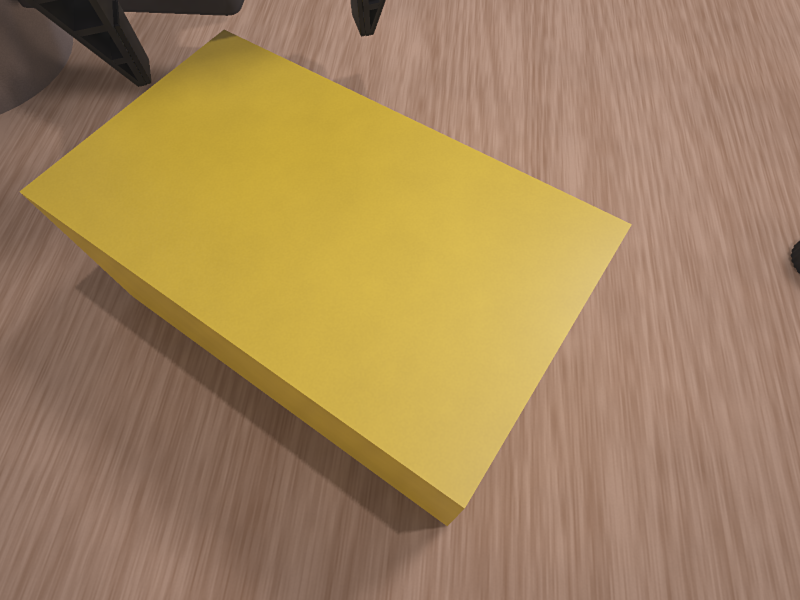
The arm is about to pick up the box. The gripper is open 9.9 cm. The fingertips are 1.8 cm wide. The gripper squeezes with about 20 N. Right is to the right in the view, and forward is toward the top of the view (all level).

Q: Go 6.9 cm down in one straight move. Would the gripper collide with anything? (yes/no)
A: yes
